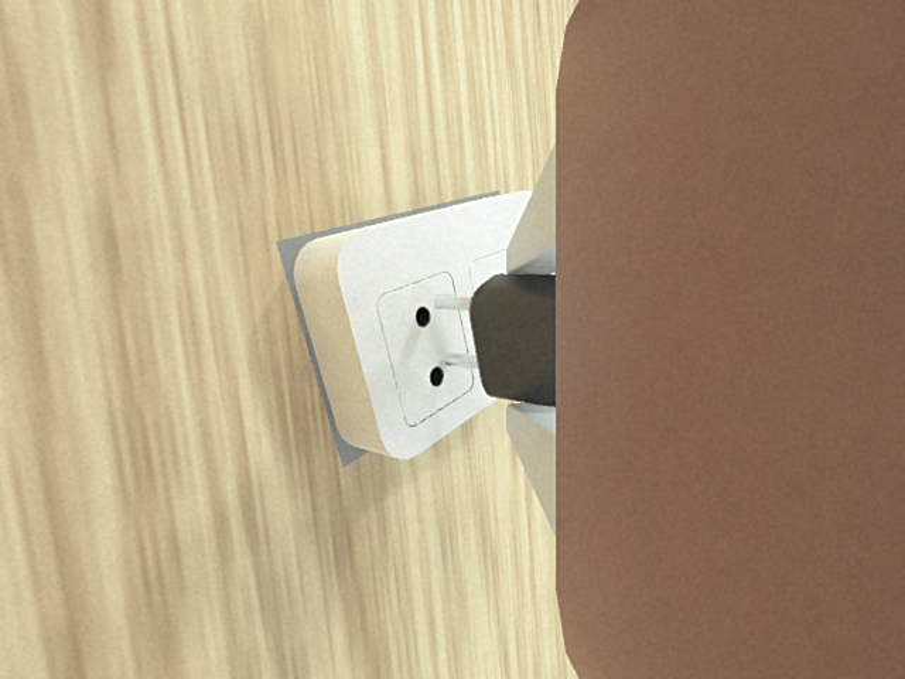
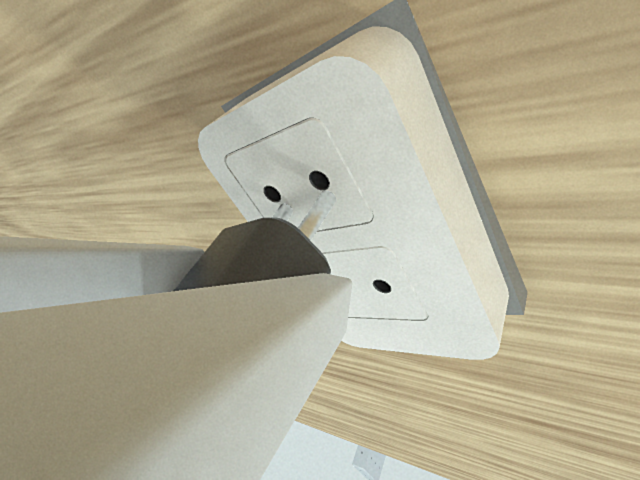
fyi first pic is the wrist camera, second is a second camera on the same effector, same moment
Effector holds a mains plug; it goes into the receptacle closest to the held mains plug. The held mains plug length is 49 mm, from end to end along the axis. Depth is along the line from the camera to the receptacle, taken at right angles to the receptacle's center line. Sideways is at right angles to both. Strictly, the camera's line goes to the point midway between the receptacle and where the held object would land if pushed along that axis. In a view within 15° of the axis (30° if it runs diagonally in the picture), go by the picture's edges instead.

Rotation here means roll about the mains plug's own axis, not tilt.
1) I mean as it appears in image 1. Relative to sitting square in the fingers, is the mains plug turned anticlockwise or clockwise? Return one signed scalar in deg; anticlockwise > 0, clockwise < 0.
25.8
